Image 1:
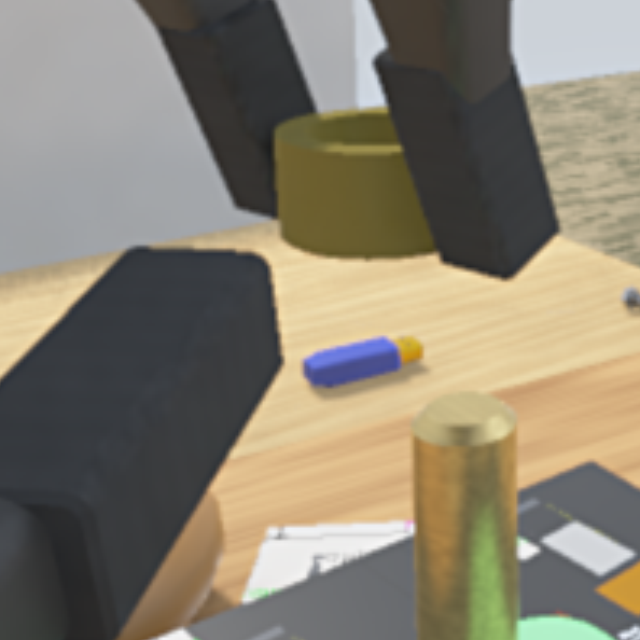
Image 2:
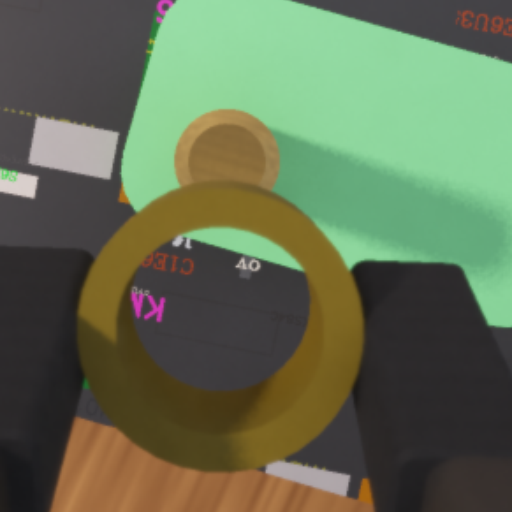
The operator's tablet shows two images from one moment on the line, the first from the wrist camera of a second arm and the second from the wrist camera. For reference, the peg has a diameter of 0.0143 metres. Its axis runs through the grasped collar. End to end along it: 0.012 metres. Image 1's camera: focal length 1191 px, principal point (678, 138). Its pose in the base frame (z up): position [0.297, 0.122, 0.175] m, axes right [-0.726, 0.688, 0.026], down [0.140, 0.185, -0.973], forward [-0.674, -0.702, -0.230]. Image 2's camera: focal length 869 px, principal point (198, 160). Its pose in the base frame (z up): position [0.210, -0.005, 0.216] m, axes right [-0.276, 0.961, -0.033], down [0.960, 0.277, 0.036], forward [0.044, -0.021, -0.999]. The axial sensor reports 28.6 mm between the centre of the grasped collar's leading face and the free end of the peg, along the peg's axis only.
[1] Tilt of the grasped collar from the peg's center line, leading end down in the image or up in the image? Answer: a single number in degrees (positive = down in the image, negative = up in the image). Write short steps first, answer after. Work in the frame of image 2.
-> Leading end at (220, 302)
10 mm back along its center line: (219, 325)
If it were straight, that would be at (219, 325)
The difference has a component of 0.0 px up in the image
At about 11.24 px/mm, that's 0.0 / 11.24 = 0.0 mm
Its tail end leans asin(0.0 / 10) = 0° that way
Answer: 0
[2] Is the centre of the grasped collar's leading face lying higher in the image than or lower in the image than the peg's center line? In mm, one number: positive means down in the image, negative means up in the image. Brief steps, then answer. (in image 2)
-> Leading end at (220, 302), peg at (226, 162)
Gap along the axis ≈ 28.6 mm
Pushed straight on, it lands at (222, 259)
Its miss has a component of 97.2 px down in the image
Scale that way ≈ 7.53 px/mm
Offset = 97.2 / 7.53 = 12.9 mm
Answer: 12.9
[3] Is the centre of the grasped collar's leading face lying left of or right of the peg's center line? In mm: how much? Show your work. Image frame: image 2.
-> Leading end at (220, 302), peg at (226, 162)
Gap along the axis ≈ 28.6 mm
Pushed straight on, it lands at (222, 259)
Its miss has a component of 4.6 px left
Scale that way ≈ 7.55 px/mm
Offset = 4.6 / 7.55 = 0.6 mm
Answer: left, 0.6 mm
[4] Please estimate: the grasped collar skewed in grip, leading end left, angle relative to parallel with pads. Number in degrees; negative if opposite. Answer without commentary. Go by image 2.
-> 0
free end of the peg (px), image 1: (464, 407)
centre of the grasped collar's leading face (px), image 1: (386, 228)
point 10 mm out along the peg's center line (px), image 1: (463, 338)
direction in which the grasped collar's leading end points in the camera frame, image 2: [0.03, -0.04, 1.00]
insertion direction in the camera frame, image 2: [0.03, -0.04, 1.00]
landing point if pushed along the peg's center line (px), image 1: (393, 445)
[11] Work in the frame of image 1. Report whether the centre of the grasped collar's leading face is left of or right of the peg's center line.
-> left
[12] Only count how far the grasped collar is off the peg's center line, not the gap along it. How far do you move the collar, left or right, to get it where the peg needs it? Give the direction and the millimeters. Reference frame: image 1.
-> 9.2 mm right
